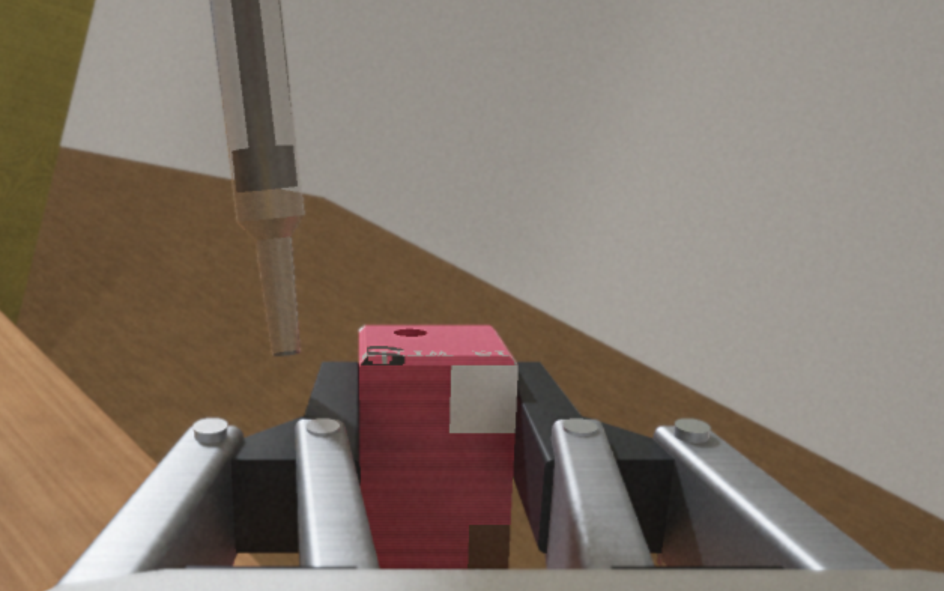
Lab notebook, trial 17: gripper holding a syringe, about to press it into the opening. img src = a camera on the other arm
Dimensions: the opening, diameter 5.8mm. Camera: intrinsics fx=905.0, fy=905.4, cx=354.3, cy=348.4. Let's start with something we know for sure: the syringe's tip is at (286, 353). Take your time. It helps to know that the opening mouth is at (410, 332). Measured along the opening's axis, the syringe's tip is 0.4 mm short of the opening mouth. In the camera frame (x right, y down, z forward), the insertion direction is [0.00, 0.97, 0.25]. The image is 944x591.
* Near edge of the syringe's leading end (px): (285, 355)
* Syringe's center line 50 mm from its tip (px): (246, 14)
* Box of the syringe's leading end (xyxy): [272, 350, 300, 356]
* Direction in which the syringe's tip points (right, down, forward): [0.10, 0.98, 0.16]
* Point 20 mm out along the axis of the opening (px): (412, 214)
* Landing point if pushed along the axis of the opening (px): (286, 356)
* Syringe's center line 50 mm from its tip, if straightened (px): (279, 7)
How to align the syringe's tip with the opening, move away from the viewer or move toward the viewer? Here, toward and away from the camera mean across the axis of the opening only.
Away
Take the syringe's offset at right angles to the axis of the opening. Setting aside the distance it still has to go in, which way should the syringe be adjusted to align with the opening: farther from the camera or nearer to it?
Farther
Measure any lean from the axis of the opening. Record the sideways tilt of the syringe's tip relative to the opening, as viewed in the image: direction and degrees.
Right, 6°
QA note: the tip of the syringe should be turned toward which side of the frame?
Left
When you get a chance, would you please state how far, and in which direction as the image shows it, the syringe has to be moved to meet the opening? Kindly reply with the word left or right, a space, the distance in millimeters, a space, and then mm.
right 20 mm
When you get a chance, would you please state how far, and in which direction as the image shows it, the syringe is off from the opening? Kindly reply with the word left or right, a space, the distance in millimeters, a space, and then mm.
left 20 mm
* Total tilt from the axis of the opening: 8 degrees
